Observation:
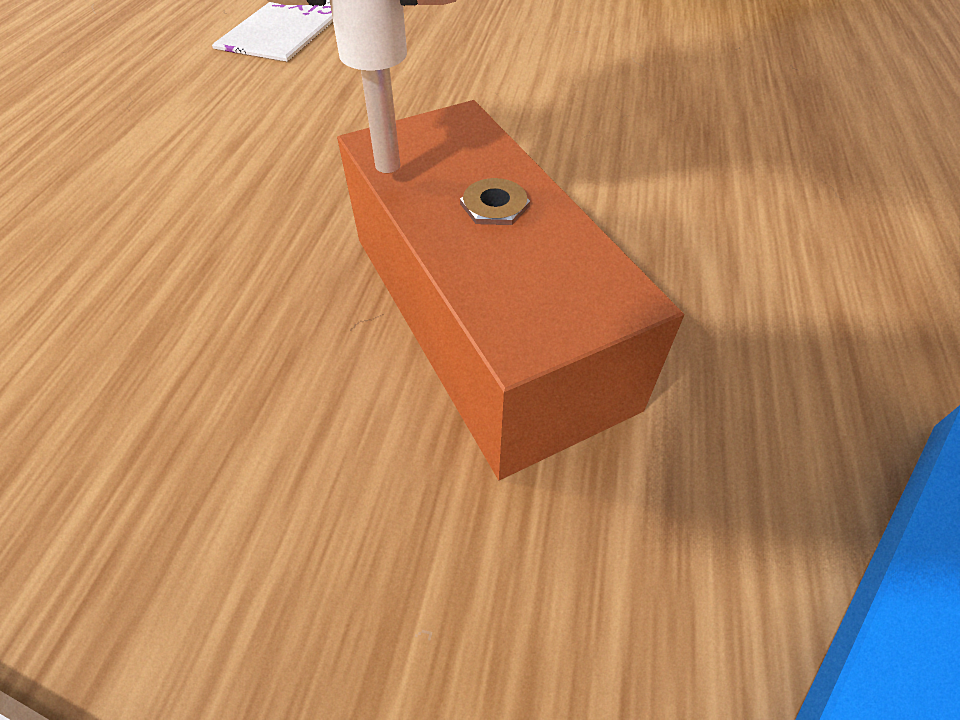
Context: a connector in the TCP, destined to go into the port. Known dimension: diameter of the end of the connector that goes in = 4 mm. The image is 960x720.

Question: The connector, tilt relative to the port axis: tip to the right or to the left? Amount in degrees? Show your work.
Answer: Tip at (388, 168)
20 mm back along its center line: (371, 38)
If it were straight, that would be at (369, 37)
The difference has a component of 2.0 px to the right
At about 7.58 px/mm, that's 2.0 / 7.58 = 0.3 mm
Its top leans asin(0.3 / 20) = 1° that way, so its tip points to the left
Answer: 1 deg left
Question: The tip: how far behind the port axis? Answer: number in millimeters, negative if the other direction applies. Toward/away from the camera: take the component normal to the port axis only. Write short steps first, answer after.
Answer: Tip at (388, 168), port at (495, 197)
Gap along the axis ≈ 1.3 mm
Pushed straight in, it lands at (389, 175)
Its miss has a component of 26.8 px away from the viewer
Scale that way ≈ 3.83 px/mm
Offset = 26.8 / 3.83 = 7.0 mm
Answer: 7.0
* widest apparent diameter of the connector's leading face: 18 px
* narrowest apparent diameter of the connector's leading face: 10 px
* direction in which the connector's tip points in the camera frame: [-0.01, 0.60, 0.80]
